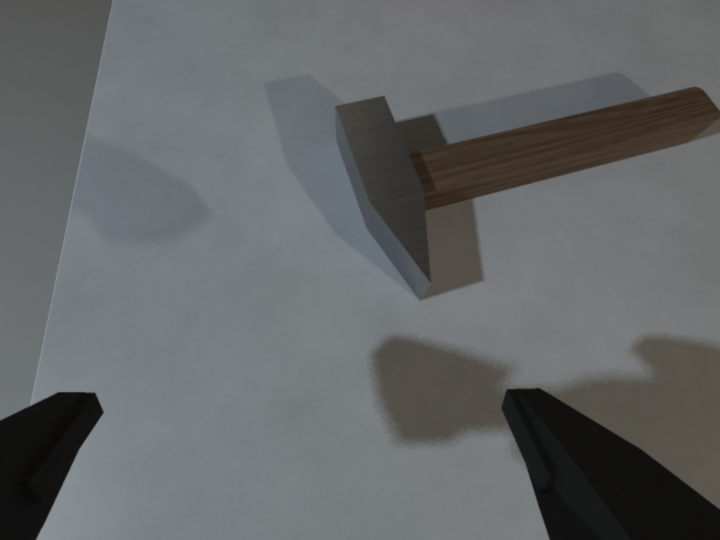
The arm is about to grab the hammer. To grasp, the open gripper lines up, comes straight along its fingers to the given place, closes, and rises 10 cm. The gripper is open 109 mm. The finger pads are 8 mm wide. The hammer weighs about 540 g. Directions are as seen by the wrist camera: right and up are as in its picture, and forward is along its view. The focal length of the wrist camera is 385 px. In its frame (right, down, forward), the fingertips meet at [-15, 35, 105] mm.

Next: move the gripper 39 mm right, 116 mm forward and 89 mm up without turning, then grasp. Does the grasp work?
No.
